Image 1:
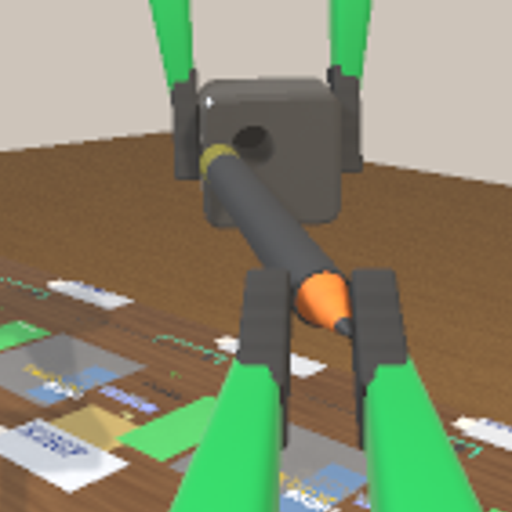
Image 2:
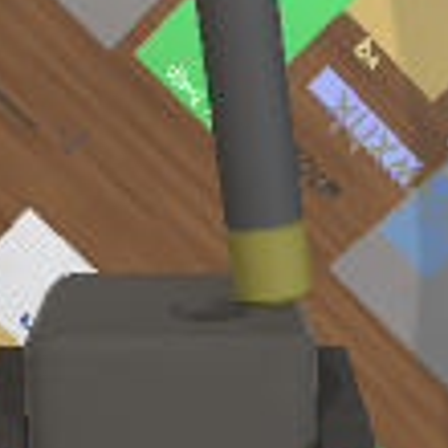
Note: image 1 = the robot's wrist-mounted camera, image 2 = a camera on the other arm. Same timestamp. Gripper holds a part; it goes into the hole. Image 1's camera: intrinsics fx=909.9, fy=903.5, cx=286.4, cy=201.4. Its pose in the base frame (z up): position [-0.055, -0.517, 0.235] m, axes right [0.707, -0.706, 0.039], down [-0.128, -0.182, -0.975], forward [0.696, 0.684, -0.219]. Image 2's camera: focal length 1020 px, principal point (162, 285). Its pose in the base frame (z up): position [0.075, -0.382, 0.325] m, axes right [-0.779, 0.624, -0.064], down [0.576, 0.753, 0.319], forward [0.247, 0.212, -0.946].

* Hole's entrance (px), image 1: (253, 147)
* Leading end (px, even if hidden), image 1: (218, 163)
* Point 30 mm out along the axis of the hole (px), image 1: (263, 178)
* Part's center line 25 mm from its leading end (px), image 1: (238, 189)
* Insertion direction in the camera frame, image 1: [-0.11, -0.30, 0.95]
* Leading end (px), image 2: (273, 297)
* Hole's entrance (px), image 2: (208, 309)
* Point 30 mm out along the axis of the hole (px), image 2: (211, 81)
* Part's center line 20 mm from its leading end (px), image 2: (255, 152)
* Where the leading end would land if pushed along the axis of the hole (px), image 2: (273, 302)
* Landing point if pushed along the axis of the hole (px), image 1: (218, 162)
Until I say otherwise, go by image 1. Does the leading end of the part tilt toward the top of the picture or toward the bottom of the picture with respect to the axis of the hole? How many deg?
0 degrees
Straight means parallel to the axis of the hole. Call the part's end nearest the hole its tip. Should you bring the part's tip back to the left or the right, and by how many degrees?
The right, 8°
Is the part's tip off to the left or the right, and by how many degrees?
The left, 8°
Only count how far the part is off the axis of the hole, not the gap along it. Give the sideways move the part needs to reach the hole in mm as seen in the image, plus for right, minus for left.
+9.0 mm
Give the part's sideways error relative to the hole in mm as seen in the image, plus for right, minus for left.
-9.0 mm
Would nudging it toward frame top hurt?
No
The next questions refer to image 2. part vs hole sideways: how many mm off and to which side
8.8 mm, right
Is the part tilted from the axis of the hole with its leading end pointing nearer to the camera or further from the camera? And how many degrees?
1 degree further
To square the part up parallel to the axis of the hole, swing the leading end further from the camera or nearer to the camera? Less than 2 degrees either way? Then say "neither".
neither
